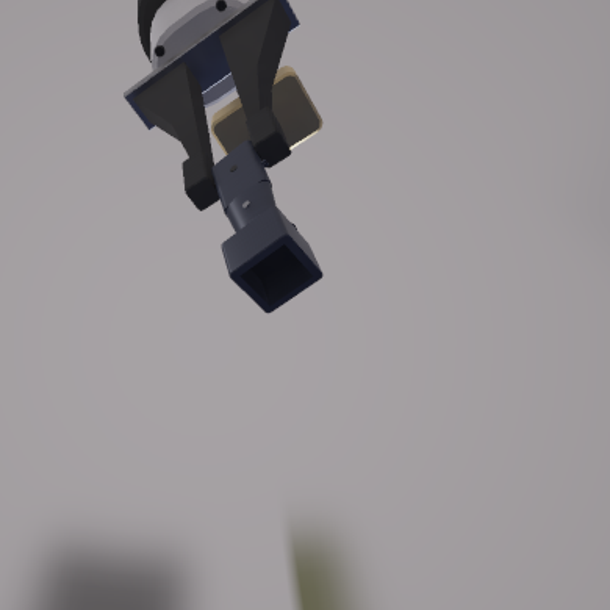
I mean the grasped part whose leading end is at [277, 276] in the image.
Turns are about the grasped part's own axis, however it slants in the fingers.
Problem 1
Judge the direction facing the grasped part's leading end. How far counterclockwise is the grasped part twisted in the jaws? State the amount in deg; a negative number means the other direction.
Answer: 4.9
